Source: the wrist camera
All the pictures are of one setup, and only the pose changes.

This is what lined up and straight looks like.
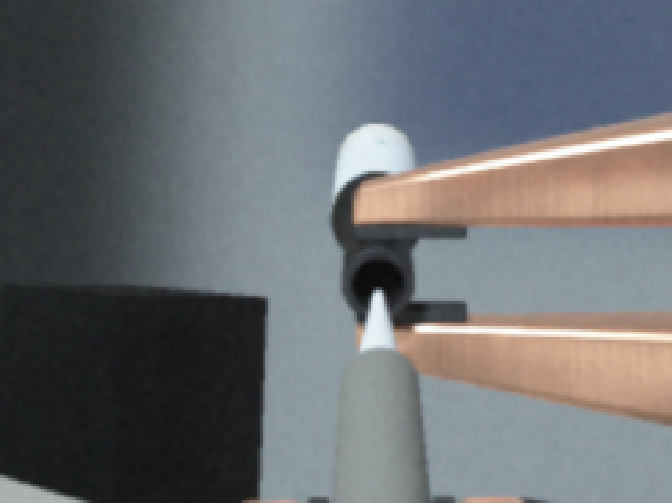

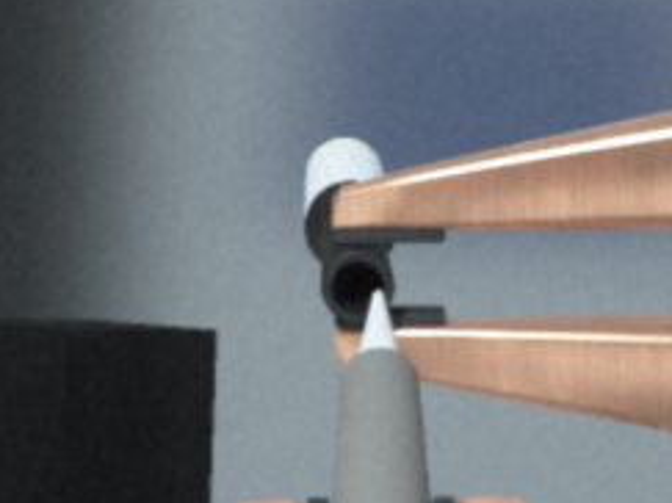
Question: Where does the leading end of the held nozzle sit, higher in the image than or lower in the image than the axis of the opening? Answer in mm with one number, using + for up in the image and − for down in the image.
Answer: 0
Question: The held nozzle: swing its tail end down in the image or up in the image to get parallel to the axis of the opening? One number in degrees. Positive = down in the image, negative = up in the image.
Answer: -1
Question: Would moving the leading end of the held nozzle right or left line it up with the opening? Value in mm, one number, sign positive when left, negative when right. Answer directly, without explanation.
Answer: 3
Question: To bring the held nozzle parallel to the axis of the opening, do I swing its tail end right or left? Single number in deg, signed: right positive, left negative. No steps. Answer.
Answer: 2

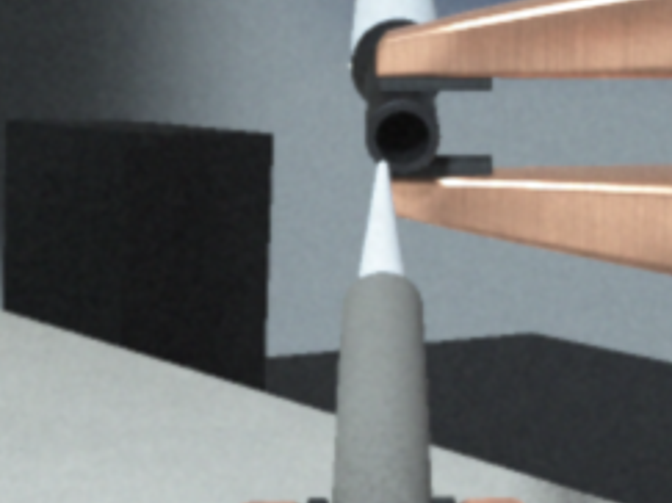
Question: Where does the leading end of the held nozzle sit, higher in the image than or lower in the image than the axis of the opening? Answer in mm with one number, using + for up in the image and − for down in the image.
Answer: -2
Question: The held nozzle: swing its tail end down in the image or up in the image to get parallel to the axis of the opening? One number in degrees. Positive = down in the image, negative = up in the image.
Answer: -6
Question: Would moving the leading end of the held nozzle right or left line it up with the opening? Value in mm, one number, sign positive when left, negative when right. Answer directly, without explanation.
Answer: -3
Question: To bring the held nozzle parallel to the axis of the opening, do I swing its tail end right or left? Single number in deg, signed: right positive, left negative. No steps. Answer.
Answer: 0

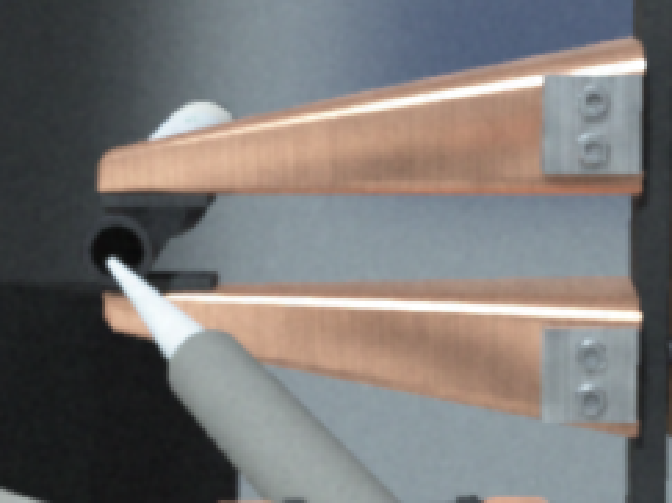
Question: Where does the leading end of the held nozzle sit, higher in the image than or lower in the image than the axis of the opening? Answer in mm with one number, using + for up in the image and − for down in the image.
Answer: 2
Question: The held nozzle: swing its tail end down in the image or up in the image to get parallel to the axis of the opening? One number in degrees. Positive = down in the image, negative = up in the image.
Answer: -4
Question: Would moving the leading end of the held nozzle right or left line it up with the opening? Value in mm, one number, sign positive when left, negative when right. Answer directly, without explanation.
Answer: 2
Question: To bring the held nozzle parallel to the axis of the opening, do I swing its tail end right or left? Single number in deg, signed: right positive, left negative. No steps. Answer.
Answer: -23

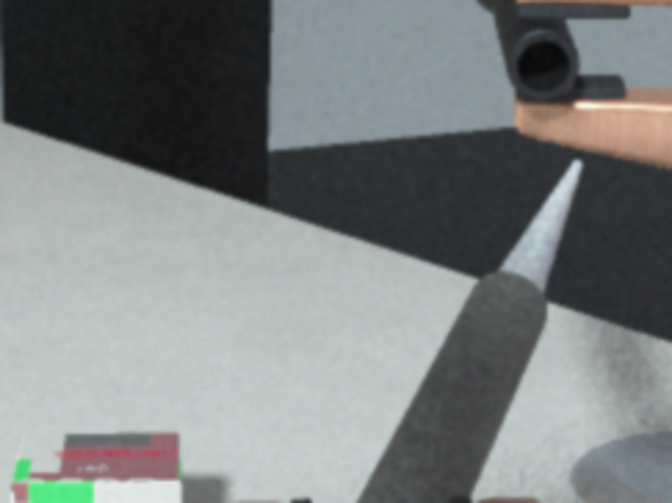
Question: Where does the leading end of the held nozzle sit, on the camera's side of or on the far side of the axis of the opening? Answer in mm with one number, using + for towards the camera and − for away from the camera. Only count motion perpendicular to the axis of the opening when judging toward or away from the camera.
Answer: -8
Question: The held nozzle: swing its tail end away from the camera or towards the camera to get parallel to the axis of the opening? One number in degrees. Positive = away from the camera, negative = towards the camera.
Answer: 6
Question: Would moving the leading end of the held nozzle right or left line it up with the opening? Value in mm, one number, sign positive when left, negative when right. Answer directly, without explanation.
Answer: 1
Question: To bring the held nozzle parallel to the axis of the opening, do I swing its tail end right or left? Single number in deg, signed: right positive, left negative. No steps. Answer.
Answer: 16

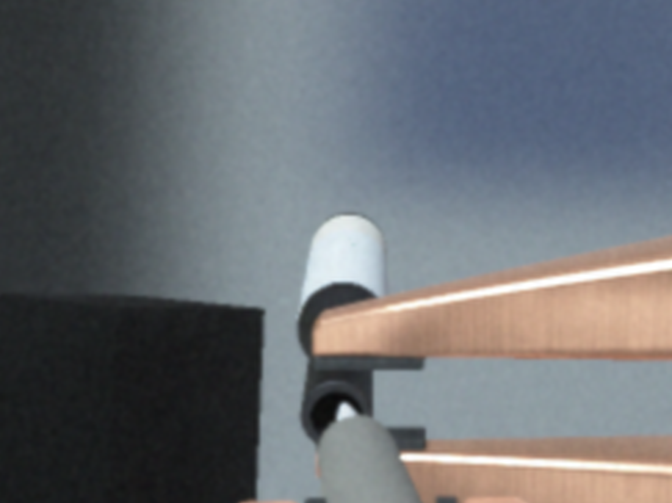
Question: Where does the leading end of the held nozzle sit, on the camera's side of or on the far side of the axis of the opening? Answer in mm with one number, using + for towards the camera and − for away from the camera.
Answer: 5
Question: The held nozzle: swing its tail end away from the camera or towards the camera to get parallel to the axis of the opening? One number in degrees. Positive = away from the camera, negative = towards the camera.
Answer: 11
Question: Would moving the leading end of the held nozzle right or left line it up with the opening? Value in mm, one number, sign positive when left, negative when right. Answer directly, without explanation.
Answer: 1
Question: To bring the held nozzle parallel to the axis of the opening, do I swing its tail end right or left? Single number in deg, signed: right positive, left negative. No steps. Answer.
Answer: -2

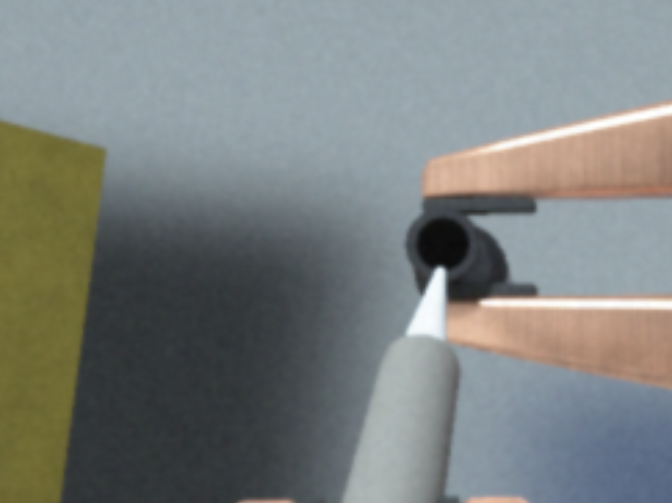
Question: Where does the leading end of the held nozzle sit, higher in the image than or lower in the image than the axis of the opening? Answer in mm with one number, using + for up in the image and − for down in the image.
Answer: -6
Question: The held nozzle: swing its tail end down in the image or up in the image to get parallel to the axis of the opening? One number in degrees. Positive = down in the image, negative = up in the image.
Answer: -19
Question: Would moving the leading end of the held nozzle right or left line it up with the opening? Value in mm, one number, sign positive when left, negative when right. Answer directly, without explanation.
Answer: 0
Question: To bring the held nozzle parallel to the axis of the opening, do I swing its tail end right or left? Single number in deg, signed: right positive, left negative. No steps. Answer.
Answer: 0
